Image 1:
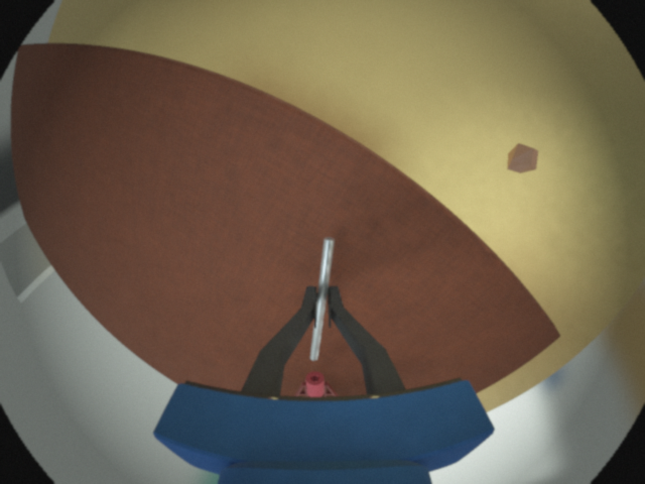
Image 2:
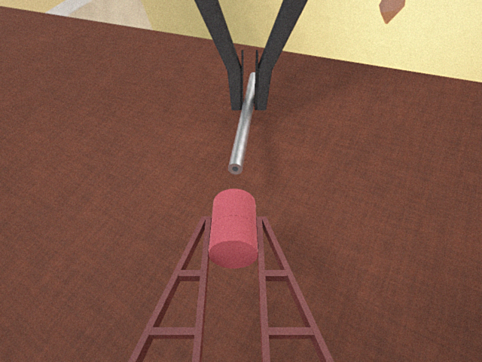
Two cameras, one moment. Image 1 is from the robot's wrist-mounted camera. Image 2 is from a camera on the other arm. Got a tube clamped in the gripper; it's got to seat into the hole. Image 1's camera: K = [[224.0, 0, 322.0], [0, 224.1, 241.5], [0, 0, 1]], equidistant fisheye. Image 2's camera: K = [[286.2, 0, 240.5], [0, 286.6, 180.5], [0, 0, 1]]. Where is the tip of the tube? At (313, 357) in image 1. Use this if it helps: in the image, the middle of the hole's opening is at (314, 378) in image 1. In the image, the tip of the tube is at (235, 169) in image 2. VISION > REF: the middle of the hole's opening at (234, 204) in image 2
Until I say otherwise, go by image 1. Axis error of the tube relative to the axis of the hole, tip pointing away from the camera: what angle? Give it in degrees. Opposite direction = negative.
1

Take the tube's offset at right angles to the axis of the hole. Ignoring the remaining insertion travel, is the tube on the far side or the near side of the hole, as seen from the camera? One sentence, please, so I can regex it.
It is on the far side.

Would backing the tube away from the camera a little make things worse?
Yes
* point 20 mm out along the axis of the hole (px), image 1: (314, 365)
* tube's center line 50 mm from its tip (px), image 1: (319, 314)
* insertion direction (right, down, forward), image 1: [0.01, 0.95, 0.32]
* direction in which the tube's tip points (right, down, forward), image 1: [-0.11, 0.94, 0.32]
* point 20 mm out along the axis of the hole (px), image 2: (235, 171)
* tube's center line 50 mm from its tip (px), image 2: (246, 116)
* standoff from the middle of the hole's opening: 26.3 mm
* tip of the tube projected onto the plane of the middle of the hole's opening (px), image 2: (234, 209)
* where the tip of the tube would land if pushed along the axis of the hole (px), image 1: (314, 375)

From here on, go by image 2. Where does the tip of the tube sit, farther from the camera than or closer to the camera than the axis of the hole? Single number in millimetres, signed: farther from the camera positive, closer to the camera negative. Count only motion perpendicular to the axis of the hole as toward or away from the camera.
3.6

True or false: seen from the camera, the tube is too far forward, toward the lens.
False

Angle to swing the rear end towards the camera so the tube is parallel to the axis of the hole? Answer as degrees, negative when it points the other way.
-1
